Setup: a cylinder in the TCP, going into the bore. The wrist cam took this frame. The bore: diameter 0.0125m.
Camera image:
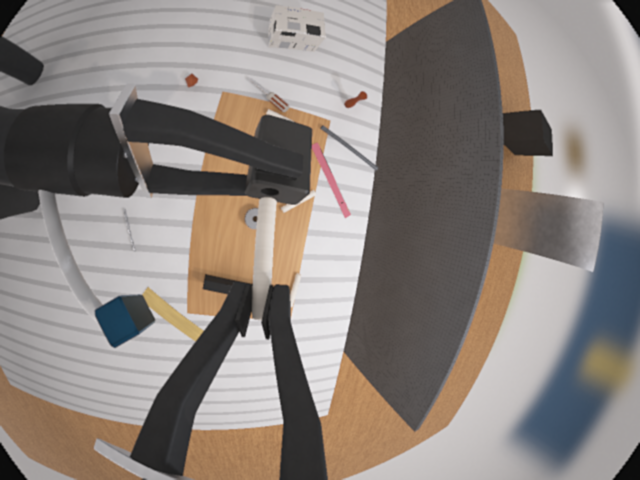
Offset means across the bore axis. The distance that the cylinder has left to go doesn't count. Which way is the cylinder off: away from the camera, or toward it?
toward
